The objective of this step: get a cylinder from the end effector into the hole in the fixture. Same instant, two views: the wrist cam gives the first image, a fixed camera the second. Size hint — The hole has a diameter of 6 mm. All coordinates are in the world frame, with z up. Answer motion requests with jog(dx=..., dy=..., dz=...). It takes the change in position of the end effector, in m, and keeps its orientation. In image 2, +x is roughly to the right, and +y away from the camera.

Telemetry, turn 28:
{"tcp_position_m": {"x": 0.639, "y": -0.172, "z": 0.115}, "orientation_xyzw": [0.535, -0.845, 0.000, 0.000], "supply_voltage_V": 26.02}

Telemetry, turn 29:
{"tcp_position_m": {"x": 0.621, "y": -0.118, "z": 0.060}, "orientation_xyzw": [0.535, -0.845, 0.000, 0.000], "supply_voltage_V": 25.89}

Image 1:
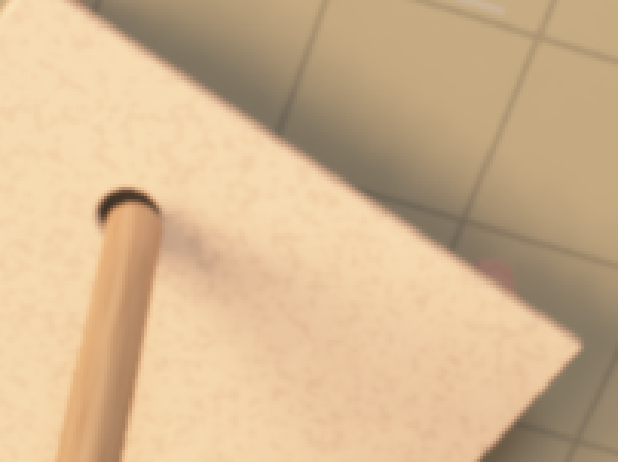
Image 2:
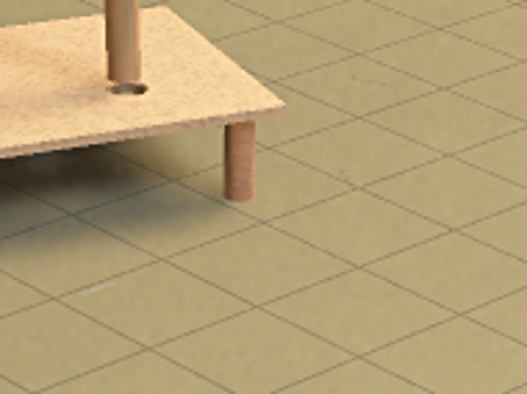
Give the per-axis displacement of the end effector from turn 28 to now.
{"x": -0.018, "y": 0.054, "z": -0.055}
